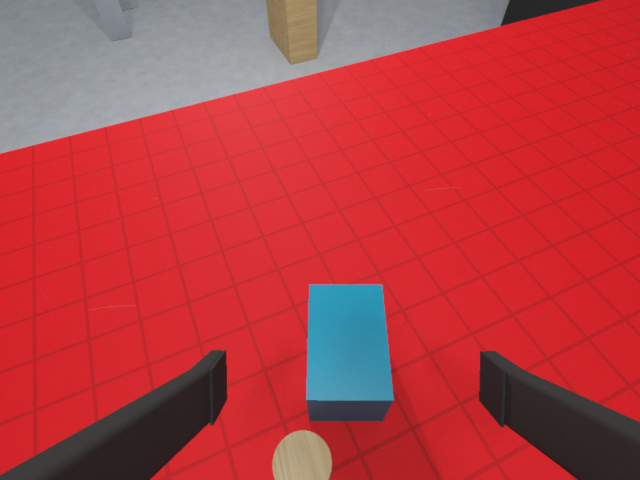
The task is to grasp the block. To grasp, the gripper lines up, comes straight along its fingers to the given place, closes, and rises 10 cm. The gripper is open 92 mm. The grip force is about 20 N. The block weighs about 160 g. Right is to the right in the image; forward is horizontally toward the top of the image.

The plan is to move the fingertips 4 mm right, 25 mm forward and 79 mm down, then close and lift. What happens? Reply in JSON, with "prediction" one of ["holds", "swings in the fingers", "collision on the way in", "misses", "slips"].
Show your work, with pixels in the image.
Open fingertips: (268, 373) and (431, 373)
Their height above the table: 54 mm
Way in: clear.
The fingers overlap it by 5 mm from their tips.
Width at the pads: 47 mm
Once gripped, the pads press on it head-on.
Weight: about 160 g
Center of mass: (345, 352)
The pads can hold that.
Answer: {"prediction": "holds"}

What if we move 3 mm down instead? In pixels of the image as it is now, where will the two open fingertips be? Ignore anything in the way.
(228, 377) and (476, 378)

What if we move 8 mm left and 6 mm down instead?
(207, 379) and (451, 380)
